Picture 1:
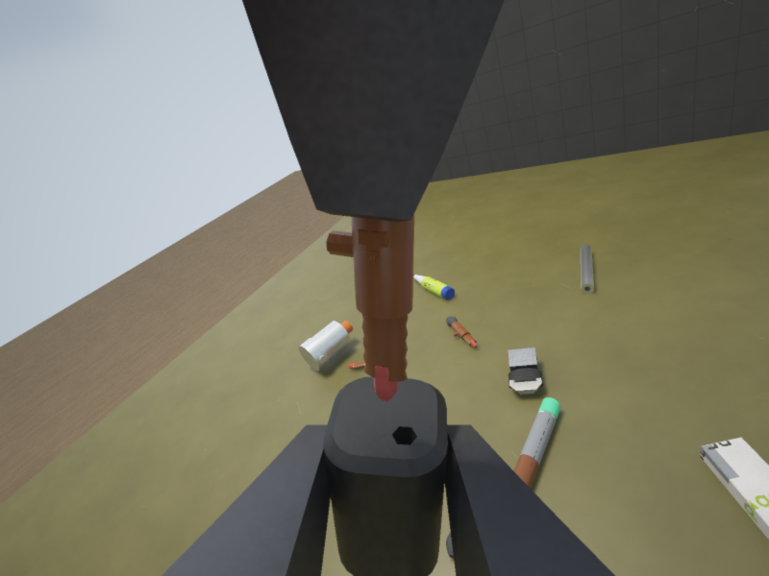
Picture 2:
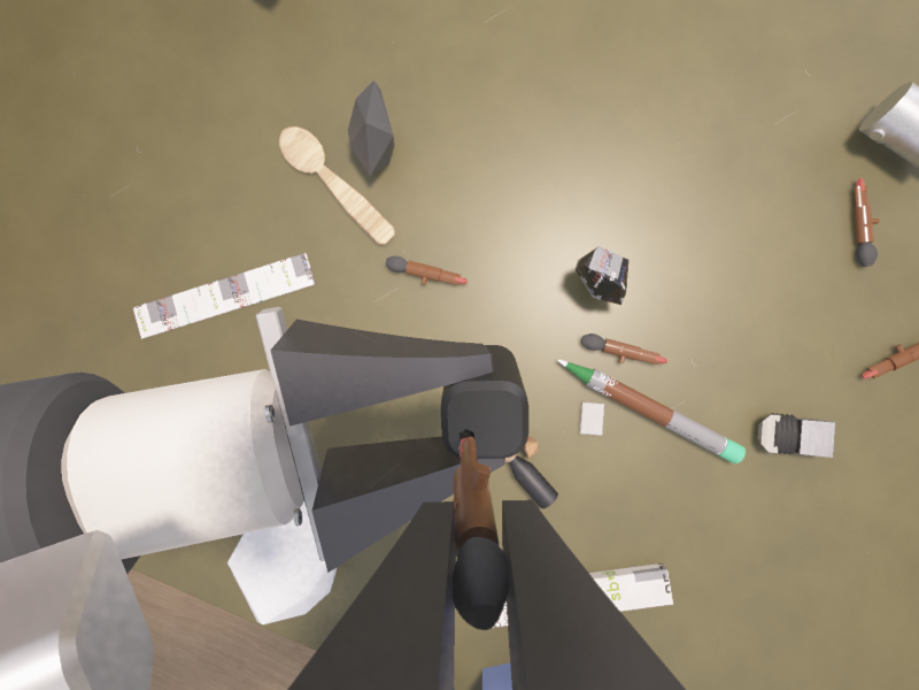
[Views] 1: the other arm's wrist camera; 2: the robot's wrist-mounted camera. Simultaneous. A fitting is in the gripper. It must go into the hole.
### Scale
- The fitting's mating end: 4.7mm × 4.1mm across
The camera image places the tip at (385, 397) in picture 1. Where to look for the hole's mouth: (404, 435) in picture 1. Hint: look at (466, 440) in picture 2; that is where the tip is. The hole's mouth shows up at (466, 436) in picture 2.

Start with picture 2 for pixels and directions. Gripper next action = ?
Swing the fitting's tail end 3° to the left, pivoting on its tip. Roll it 14° anticlockwise, as seen from its tail end. Shift the fitting 3.7 mm away from the viewer. Then guide it straight in.
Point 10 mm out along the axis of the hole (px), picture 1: (404, 400)
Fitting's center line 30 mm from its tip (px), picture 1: (383, 255)
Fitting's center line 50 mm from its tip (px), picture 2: (478, 563)
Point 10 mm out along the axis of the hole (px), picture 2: (466, 452)
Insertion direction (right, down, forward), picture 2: [0.01, -0.26, 0.96]
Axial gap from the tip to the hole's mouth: 10.2 mm
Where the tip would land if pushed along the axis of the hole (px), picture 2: (466, 425)
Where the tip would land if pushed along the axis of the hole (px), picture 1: (386, 433)
